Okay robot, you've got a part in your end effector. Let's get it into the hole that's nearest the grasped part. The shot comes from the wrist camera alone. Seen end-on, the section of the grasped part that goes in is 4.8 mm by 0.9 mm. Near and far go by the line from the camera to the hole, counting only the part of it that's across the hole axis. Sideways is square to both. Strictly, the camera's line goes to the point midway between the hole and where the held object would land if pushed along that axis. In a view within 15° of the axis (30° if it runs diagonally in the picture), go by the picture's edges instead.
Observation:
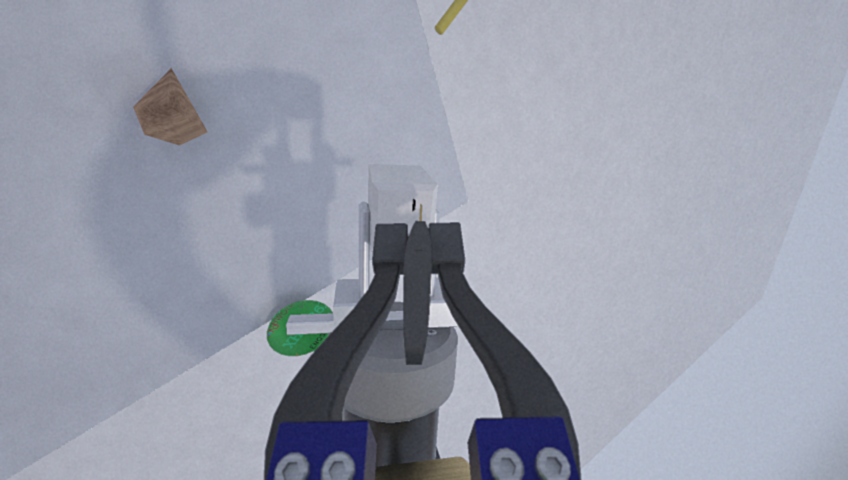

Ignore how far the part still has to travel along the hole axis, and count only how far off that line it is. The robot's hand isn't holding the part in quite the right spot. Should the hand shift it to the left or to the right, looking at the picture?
It should shift it to the left.
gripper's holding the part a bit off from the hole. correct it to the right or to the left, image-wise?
to the left
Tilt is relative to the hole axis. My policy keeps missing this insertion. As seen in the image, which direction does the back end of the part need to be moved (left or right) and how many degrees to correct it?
Right, 13 degrees
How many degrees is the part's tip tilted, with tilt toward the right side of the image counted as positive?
13°
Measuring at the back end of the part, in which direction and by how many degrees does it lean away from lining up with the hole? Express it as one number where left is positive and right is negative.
+13°
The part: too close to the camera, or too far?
Too close
